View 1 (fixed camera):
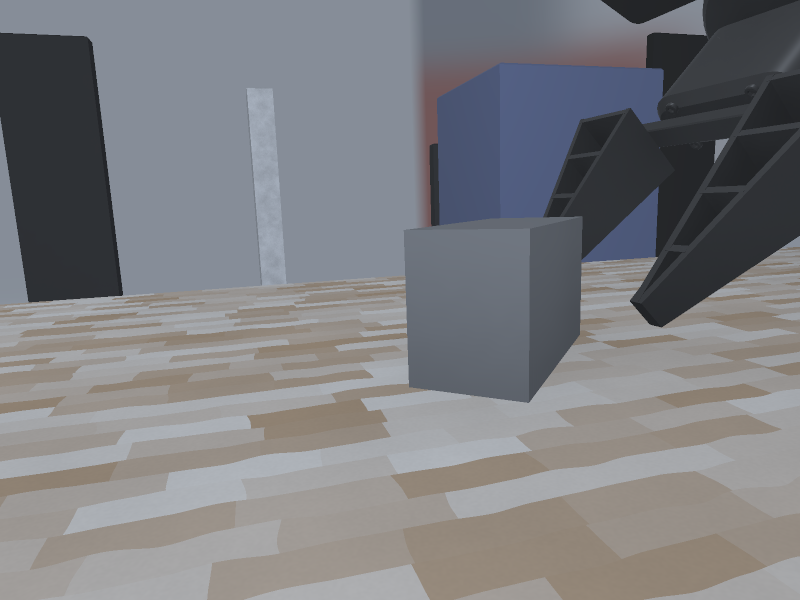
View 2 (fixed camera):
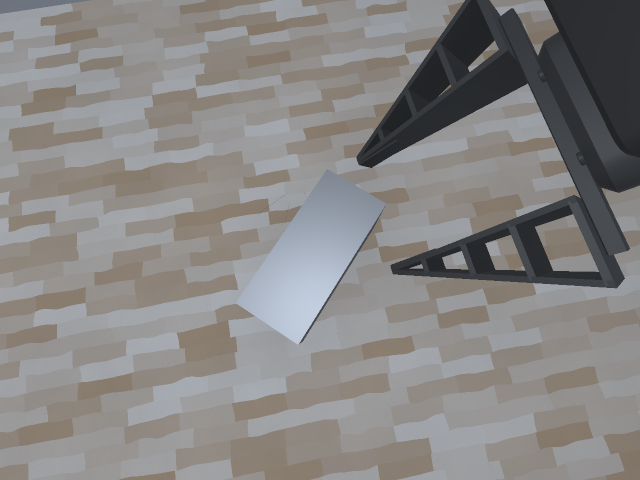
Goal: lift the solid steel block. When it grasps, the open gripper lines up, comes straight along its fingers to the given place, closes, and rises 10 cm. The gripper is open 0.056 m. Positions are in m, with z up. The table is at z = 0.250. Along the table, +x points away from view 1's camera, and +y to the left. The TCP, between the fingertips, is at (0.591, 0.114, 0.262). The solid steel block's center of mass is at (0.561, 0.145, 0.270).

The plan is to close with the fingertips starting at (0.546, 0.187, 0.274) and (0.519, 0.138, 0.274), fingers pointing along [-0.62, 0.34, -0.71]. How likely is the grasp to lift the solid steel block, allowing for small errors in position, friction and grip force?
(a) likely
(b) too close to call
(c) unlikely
a
